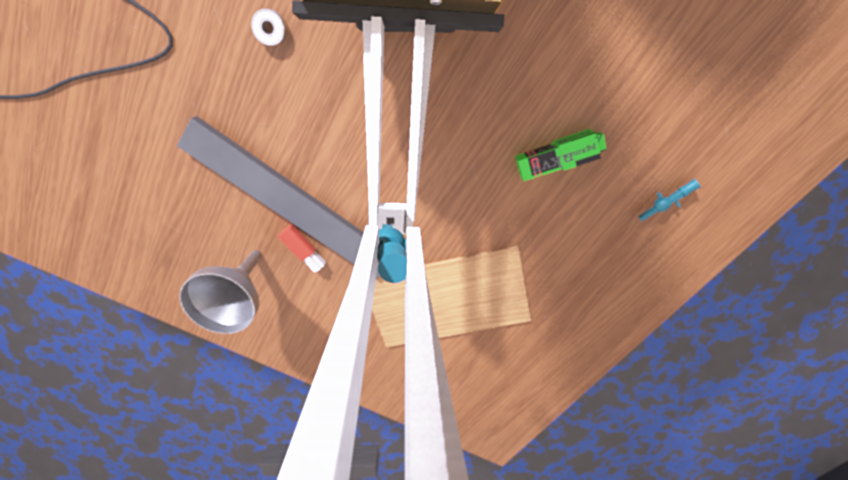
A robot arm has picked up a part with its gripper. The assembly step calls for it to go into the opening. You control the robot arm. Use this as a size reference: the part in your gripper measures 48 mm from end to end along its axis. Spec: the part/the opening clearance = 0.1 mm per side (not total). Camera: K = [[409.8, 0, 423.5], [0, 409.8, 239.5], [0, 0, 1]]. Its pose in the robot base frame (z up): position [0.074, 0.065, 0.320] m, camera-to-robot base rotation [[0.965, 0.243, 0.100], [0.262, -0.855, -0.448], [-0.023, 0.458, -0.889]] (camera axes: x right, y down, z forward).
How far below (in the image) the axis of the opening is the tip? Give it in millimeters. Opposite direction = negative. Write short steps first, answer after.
Tip at (386, 229), opening at (390, 221)
Gap along the axis ≈ 53.2 mm
Pushed straight in, it lands at (393, 217)
Its miss has a component of 3.7 px toward the top of the picture
Scale that way ≈ 1.94 px/mm
Offset = 3.7 / 1.94 = 1.9 mm
Answer: -1.9
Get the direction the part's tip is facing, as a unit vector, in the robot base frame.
[-0.09, -0.25, -0.96]
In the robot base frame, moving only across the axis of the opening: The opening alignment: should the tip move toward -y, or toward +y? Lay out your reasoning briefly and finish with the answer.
Move to the right ≈ -1.7 mm, along [0.97, 0.25, -0.04]
Move toward the bottom of the picture ≈ 1.9 mm, along [0.25, -0.91, 0.33]
y: -1.7 × 0.25 + 1.9 × -0.91 = -2.2 mm
Answer: -y
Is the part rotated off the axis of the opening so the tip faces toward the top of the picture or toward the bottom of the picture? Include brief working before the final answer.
Tip at (386, 229)
30 mm back along its center line: (390, 250)
If it were straight, that would be at (380, 240)
The difference has a component of 10.5 px toward the bottom of the picture
At about 3.14 px/mm, that's 10.5 / 3.14 = 3.3 mm
Its rear end leans asin(3.3 / 30) = 6° that way, so its tip points toward the top of the picture
Answer: up
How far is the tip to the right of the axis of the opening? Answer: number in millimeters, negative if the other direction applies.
1.7
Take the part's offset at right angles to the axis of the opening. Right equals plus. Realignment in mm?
-1.7 mm
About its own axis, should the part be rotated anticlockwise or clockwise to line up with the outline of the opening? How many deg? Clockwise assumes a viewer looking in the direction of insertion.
Can't tell exactly from this view: somewhere between 12° clockwise and 20° anticlockwise. I'd look again from closer, or from another side.
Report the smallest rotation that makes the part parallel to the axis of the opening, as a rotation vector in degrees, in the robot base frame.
[-5, -7, 2]
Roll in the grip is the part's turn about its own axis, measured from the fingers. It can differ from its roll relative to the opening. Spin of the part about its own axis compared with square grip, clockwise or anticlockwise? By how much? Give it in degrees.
Unclear from this view: probably between 18° clockwise and 13° anticlockwise. I'd look again from closer, or from another side.
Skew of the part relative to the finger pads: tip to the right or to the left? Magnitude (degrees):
5° left
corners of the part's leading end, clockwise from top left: (382, 223), (392, 225), (390, 235), (380, 233)
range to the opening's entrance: 21.2 cm
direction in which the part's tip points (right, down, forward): [-0.13, -0.25, 0.96]
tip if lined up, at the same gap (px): (382, 234)
